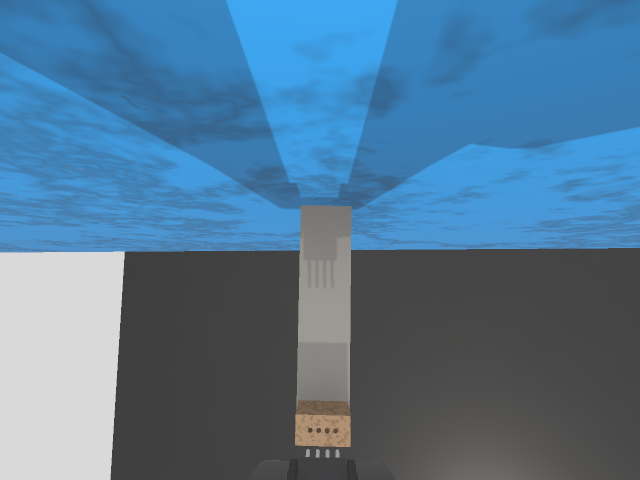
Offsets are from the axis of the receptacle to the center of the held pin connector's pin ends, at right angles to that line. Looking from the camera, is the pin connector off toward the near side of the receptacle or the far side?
Near side
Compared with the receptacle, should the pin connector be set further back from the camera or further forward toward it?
Further back
